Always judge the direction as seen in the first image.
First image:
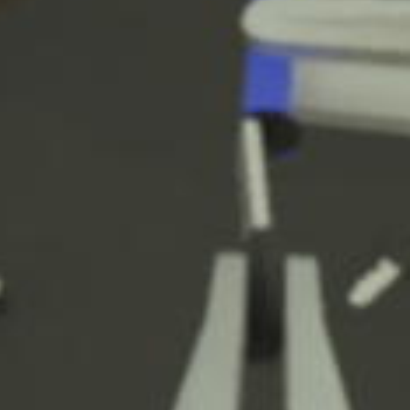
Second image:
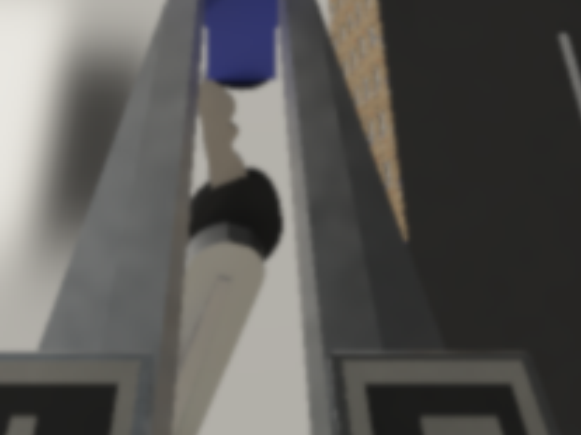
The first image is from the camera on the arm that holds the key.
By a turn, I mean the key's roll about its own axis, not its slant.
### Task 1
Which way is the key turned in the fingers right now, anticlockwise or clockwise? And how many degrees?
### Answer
Clockwise, 13°
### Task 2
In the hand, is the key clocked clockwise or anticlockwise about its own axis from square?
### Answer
Clockwise
